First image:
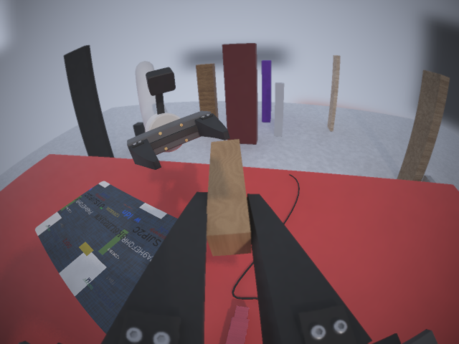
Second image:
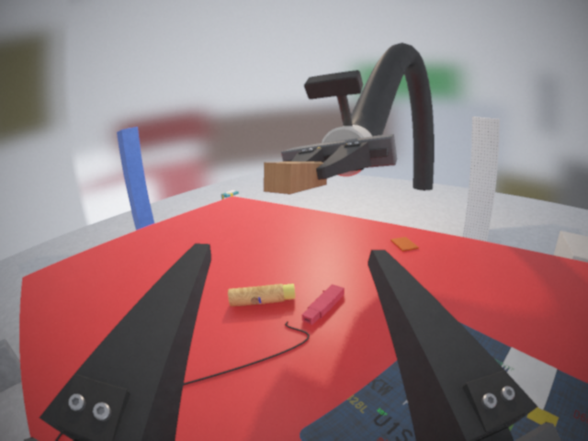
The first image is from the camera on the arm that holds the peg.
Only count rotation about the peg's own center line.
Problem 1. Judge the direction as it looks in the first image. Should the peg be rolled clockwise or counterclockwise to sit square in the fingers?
clockwise
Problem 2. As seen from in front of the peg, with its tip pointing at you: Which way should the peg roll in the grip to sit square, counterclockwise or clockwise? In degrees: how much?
counterclockwise, 10°
